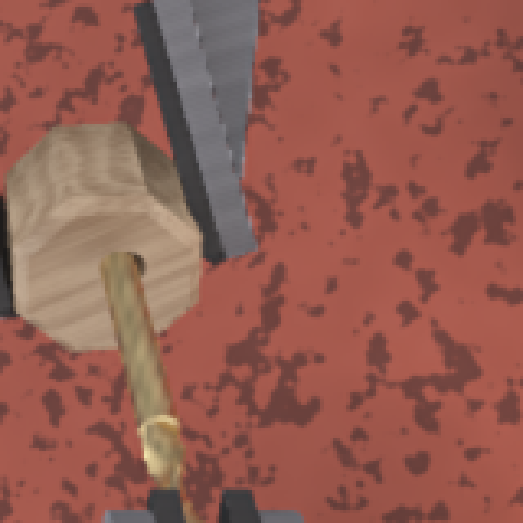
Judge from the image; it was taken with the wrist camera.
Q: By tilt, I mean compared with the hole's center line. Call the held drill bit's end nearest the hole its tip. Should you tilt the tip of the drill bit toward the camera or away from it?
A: away
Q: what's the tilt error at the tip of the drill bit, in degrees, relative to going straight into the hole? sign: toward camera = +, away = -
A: +3°
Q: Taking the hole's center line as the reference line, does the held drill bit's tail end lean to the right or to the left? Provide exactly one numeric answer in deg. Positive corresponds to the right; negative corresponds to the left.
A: 1
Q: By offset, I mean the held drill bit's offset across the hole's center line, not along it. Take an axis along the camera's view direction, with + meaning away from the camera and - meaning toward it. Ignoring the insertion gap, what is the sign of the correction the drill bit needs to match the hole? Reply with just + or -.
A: +
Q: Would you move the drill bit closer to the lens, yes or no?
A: No
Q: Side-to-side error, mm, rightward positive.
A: -1 mm
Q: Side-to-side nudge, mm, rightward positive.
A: 1 mm
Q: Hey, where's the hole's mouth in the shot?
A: (127, 268)
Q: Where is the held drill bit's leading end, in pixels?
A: (117, 263)
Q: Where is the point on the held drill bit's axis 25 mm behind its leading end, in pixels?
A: (161, 436)
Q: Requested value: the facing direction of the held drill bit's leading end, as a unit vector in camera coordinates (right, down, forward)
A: [-0.06, -0.56, 0.82]
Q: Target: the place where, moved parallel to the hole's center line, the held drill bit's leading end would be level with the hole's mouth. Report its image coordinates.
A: (113, 245)
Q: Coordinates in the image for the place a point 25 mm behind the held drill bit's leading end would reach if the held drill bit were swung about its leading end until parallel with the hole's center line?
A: (154, 425)
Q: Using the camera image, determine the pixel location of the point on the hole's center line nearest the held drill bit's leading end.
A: (131, 286)
